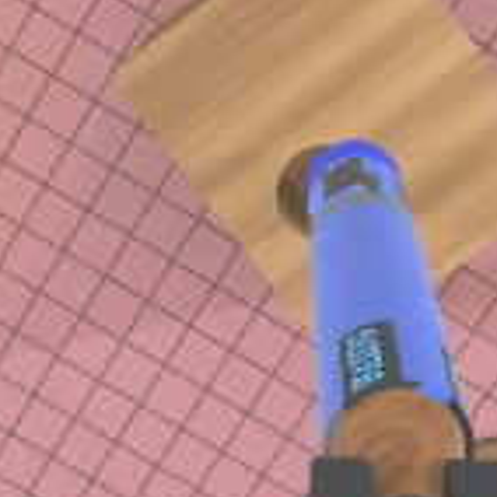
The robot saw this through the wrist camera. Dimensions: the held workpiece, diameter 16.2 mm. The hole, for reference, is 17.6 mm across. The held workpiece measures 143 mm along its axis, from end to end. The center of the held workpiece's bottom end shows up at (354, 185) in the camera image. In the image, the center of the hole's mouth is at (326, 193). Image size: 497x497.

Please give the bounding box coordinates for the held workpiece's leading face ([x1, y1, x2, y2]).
[313, 144, 395, 225]
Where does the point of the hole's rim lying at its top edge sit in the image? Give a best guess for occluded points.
(327, 144)
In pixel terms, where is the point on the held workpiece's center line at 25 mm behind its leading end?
(360, 221)
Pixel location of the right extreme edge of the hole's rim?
(376, 193)
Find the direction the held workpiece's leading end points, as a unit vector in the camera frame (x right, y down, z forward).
[0.02, -0.35, 0.94]
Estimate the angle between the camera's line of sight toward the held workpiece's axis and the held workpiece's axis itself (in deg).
13.6
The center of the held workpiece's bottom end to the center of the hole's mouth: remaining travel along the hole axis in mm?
Can't tell exactly from nearly end-on: roughly 0 to 20 mm. A side view would help.
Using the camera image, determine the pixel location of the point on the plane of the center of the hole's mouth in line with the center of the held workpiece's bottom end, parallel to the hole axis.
(352, 175)
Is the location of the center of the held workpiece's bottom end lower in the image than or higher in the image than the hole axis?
Higher
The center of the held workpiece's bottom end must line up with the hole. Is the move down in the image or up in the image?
Down
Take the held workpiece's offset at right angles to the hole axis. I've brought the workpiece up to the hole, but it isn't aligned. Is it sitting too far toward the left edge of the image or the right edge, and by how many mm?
The right edge, 5 mm
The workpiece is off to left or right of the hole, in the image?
Right
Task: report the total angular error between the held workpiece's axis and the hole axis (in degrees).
1.6
